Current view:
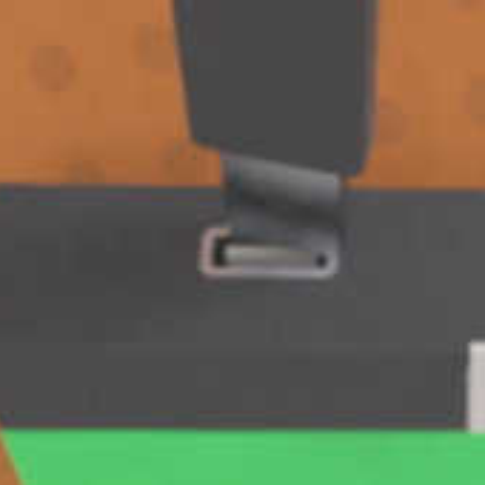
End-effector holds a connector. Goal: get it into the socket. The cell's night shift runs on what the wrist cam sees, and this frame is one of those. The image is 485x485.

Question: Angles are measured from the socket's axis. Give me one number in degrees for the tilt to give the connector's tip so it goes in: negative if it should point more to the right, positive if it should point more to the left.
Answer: -5°

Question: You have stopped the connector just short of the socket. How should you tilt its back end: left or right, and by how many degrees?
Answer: Left, 5°

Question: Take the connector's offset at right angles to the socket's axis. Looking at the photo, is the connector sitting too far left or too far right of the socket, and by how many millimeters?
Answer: Too far right, 2.3 mm

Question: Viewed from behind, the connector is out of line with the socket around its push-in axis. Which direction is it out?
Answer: Clockwise

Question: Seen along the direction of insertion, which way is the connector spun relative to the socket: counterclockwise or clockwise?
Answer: It's spun clockwise.

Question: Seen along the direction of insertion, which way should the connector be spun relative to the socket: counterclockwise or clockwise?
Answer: It should be spun counterclockwise.

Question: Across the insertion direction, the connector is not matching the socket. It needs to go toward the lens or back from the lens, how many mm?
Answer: Toward the lens, 1.5 mm.
